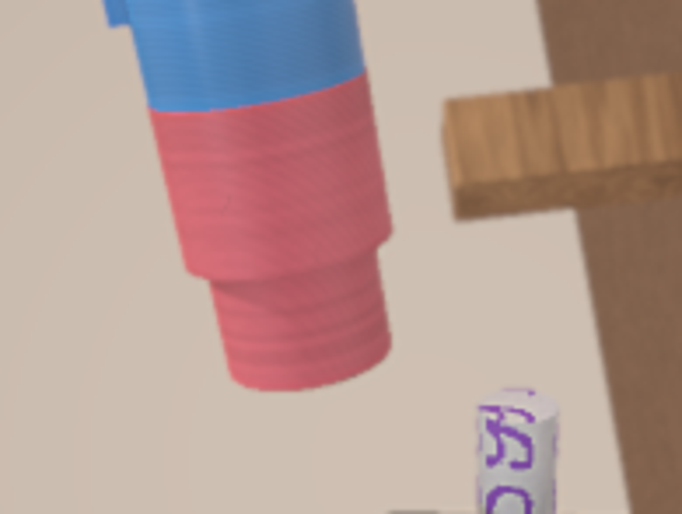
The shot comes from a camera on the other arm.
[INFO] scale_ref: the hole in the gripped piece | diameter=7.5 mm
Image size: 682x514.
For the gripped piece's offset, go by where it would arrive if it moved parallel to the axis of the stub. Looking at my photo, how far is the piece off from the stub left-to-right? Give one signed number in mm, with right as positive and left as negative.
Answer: -18.3 mm
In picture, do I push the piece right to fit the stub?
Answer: Yes
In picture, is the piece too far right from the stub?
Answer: No
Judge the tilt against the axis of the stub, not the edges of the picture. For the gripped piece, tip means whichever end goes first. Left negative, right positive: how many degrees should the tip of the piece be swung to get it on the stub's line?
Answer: -7°
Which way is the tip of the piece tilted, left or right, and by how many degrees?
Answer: Right, 7 degrees
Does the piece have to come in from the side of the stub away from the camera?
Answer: Yes
